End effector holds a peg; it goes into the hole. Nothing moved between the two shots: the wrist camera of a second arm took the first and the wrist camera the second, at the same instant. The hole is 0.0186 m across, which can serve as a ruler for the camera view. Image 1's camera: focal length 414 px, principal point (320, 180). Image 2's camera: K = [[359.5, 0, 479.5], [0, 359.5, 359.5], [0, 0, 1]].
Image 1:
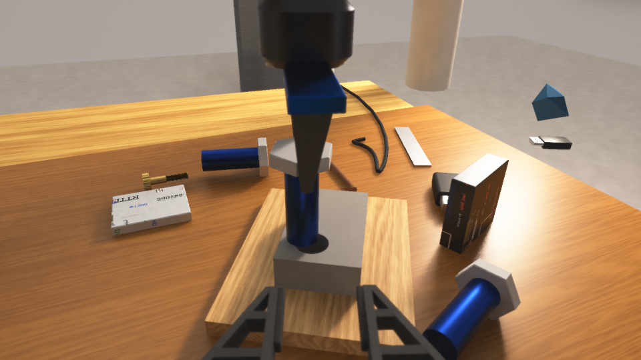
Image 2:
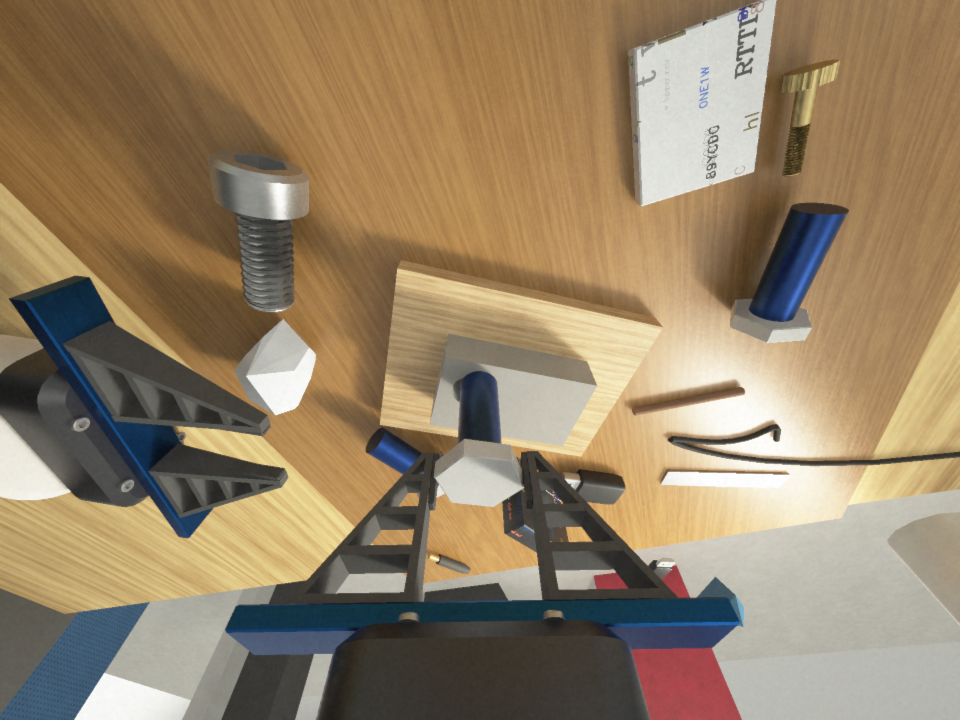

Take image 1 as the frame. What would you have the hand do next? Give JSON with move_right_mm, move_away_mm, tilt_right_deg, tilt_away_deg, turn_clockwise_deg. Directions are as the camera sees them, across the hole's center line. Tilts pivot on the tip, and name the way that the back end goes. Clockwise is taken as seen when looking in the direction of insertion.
{"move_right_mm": 5.1, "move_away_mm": -3.7, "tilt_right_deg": 0, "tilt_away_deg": 0, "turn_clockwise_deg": 0}
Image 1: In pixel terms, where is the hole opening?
(311, 243)
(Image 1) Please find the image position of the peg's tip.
(302, 236)
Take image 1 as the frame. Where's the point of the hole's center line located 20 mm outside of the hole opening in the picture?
(311, 212)
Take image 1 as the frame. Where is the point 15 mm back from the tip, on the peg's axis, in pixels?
(302, 214)
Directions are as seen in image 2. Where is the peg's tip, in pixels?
(479, 385)
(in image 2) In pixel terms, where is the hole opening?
(470, 391)
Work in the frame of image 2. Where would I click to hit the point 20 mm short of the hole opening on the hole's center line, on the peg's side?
(470, 421)
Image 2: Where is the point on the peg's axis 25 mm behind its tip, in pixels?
(479, 424)
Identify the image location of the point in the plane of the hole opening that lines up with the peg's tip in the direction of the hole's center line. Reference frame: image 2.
(479, 383)
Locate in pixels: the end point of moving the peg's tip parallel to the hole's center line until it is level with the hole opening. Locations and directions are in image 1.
(302, 238)
